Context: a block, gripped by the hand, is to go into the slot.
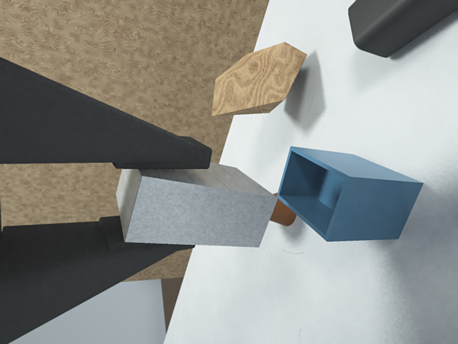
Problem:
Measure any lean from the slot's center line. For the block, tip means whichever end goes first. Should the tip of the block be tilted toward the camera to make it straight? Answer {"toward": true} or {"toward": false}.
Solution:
{"toward": true}
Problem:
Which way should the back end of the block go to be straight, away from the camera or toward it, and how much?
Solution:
Away from the camera, 8 degrees.
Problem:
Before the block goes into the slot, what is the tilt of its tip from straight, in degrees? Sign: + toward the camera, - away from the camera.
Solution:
-8°
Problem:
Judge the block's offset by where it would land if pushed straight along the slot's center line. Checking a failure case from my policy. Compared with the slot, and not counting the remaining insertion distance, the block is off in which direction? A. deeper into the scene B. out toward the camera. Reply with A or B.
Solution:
A
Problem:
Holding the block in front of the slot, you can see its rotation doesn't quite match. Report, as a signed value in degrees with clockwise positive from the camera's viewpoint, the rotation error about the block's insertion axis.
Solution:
-2 degrees
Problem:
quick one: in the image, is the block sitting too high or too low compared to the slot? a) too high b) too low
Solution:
b
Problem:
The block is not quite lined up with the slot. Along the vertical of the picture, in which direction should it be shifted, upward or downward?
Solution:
Upward
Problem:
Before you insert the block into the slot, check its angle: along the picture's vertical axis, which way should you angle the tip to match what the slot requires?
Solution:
Up
